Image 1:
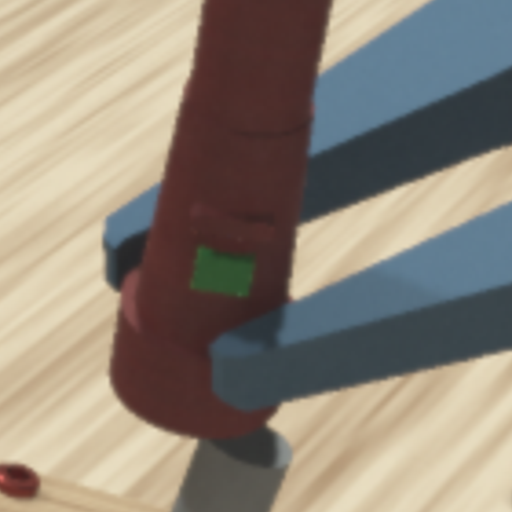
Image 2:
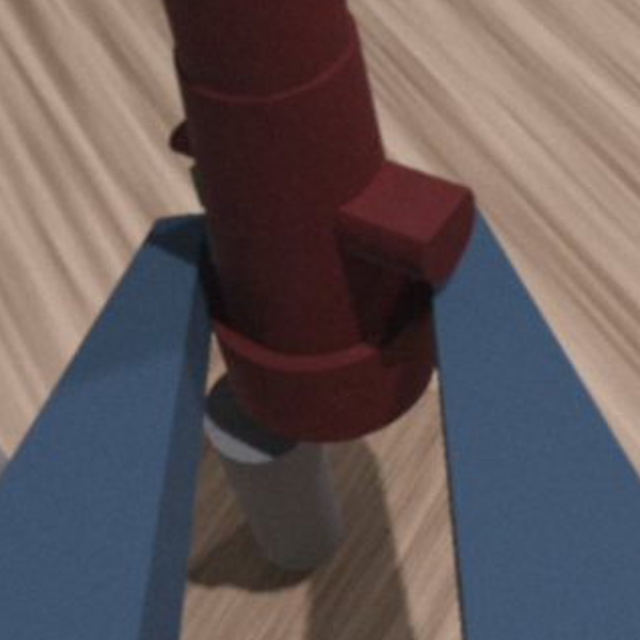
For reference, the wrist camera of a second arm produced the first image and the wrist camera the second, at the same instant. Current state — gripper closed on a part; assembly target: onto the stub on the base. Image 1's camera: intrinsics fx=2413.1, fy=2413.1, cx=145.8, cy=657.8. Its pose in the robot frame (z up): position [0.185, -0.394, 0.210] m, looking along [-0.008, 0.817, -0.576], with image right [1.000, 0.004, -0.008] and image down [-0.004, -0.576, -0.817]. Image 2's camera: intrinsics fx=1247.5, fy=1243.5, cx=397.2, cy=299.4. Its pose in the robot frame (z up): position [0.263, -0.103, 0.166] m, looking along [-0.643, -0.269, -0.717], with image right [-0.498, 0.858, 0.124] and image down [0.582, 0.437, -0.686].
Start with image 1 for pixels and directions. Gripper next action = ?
Tilt the part's rear end 8° right and 12° to the far side, pivoting on its leading end. Move the part 8.4 mm right and 3.0 mm to the near side. Then guide it straight on.
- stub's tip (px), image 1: (248, 440)
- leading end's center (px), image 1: (195, 383)
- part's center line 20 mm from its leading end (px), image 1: (221, 246)
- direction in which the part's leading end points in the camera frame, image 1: [-0.13, 0.70, 0.70]
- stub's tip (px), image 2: (258, 410)
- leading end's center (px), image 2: (333, 359)
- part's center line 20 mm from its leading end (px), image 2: (303, 218)
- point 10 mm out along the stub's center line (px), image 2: (243, 369)
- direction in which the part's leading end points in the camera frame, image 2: [0.10, 0.66, 0.74]
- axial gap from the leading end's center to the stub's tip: 3.0 mm
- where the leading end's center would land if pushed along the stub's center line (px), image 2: (335, 371)
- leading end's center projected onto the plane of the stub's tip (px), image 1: (187, 404)
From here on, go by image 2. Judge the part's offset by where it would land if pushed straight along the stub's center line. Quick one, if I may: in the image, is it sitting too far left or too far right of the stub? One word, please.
right
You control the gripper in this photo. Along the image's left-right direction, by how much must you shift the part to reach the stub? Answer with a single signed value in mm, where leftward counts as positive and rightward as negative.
+8.7 mm
